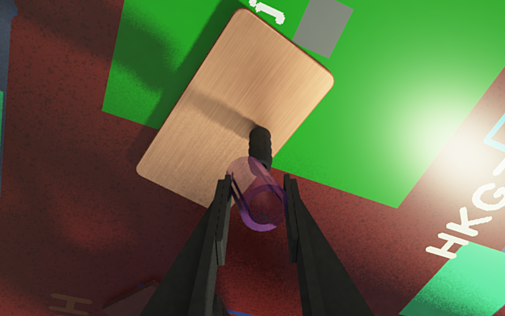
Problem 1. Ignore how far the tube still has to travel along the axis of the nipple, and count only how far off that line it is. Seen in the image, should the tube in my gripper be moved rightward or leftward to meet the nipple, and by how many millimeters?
Rightward, 6.4 mm

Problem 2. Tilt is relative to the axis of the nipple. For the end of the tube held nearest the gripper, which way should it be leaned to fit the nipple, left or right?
left

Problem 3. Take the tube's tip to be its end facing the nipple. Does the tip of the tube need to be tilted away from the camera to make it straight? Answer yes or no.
no
